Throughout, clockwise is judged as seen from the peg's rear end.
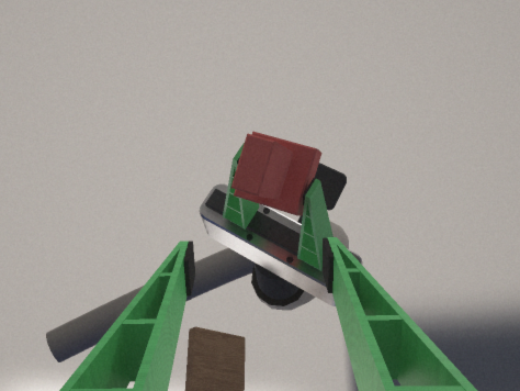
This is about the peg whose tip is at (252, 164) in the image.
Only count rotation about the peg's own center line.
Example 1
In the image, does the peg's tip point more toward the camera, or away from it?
Toward
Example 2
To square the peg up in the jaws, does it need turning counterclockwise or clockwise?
Counterclockwise
